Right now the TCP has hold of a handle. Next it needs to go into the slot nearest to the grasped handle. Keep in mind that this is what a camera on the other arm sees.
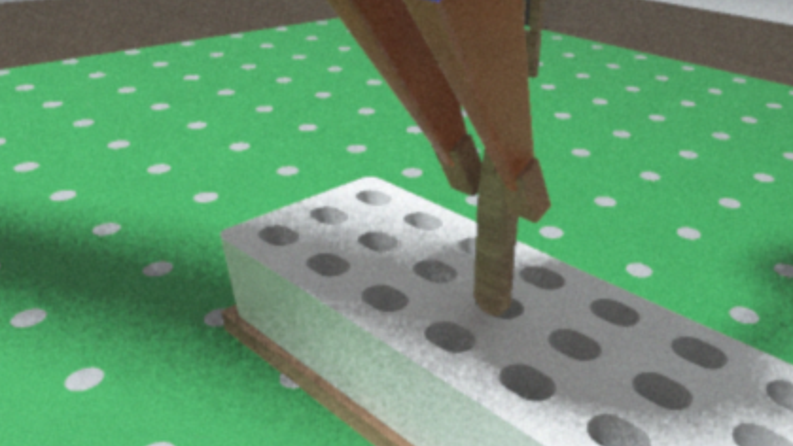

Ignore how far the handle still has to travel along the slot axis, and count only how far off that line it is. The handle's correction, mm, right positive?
2.5 mm

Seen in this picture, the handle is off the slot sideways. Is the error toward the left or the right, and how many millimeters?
Toward the left, 2.5 mm

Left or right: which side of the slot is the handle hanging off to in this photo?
left

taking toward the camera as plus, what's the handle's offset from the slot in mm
+3.3 mm

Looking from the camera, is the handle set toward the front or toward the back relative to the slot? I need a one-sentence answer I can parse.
It is set toward the front.

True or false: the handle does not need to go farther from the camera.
False
